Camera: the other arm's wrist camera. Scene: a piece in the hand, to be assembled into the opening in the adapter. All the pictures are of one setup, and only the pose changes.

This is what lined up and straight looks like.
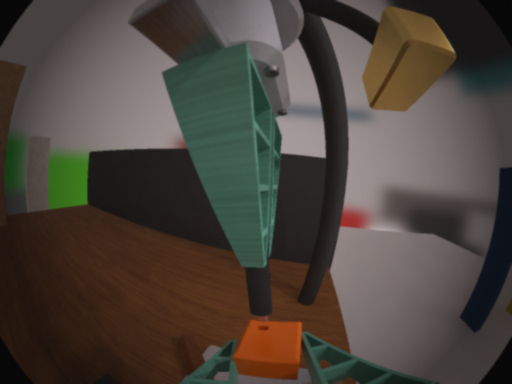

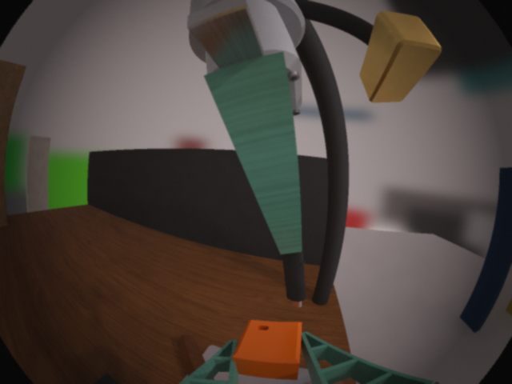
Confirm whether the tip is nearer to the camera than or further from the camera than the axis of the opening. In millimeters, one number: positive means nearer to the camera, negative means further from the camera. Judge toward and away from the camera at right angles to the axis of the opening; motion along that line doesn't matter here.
-7
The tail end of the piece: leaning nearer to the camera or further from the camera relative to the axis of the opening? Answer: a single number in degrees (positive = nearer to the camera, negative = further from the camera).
1
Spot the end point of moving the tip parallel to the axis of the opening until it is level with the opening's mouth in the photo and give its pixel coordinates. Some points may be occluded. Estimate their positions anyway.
(296, 316)

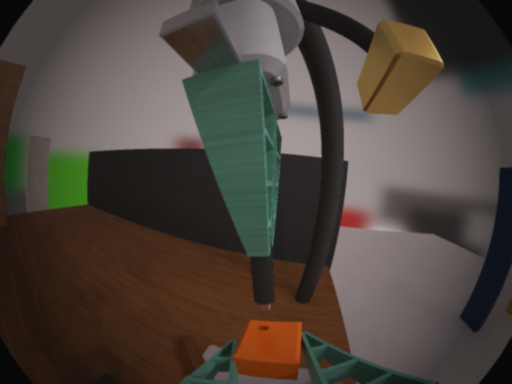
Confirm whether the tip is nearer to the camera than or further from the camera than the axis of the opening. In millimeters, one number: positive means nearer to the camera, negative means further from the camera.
-7
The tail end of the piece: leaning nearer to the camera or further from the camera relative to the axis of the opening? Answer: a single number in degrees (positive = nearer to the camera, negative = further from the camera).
0
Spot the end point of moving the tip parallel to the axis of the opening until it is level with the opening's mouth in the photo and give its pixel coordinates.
(265, 318)

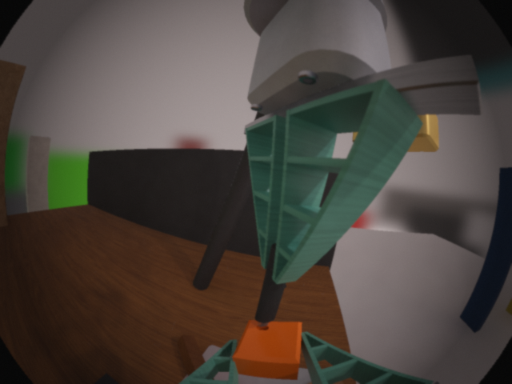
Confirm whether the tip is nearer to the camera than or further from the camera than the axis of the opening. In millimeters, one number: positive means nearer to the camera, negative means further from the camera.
-2
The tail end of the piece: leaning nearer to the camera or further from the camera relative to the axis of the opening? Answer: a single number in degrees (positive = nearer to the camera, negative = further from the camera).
7
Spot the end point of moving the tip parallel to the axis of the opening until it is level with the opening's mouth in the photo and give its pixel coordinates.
(263, 325)

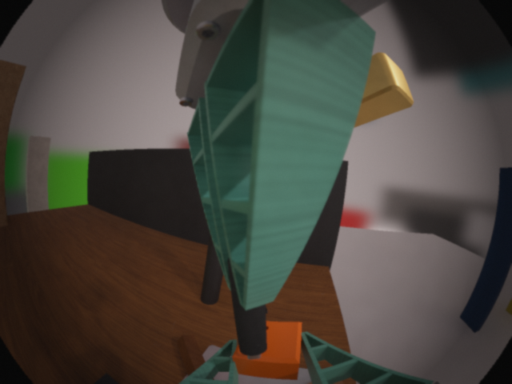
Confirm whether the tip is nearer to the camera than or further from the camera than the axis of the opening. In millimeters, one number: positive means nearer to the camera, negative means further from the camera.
20
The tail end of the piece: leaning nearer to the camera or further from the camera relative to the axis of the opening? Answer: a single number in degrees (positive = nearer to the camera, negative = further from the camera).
0
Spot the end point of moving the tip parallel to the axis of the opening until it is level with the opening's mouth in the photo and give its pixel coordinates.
(254, 360)

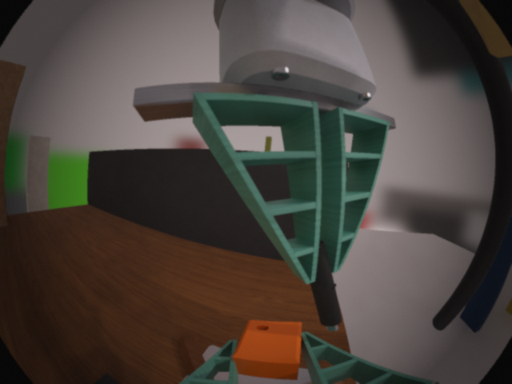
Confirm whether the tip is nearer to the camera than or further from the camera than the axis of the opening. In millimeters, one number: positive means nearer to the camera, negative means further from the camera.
3
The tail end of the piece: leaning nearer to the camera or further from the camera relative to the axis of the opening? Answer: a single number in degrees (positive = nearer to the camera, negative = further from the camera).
-3
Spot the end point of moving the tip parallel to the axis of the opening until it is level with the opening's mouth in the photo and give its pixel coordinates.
(332, 330)

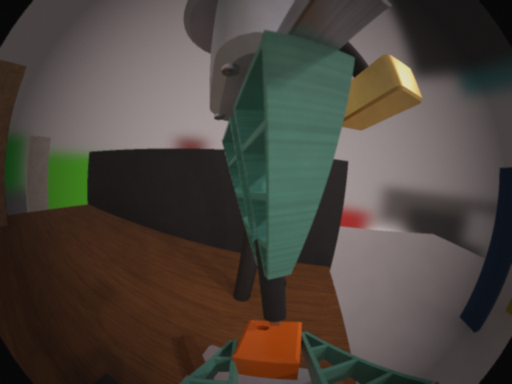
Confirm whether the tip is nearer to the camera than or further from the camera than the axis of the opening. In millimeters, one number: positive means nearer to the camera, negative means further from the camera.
2
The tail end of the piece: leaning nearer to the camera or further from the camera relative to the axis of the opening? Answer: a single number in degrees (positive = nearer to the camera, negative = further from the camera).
5
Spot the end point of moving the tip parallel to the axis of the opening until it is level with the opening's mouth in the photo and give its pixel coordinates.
(275, 329)

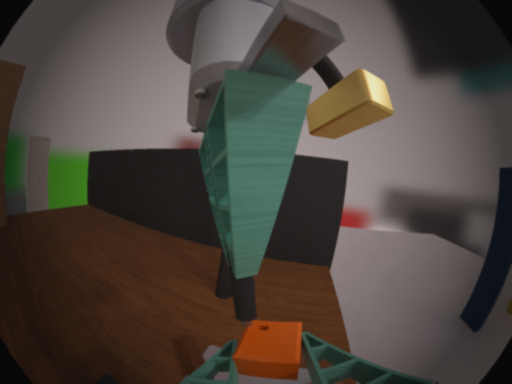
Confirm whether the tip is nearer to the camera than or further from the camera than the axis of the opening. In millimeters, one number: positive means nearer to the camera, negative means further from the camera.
-3
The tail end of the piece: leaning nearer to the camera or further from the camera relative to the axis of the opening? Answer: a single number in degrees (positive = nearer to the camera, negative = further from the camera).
0
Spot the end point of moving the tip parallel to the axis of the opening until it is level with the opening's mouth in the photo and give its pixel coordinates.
(247, 325)
